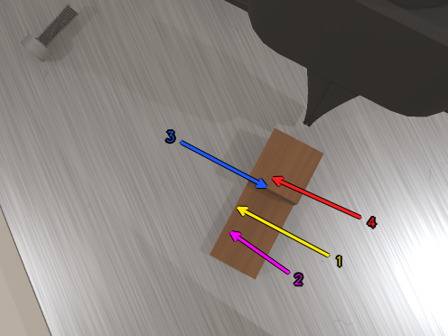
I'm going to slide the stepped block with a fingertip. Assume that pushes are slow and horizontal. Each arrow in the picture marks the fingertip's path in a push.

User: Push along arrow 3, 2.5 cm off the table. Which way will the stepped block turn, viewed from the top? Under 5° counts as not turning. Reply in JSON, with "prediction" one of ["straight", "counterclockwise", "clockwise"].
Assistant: {"prediction": "straight"}
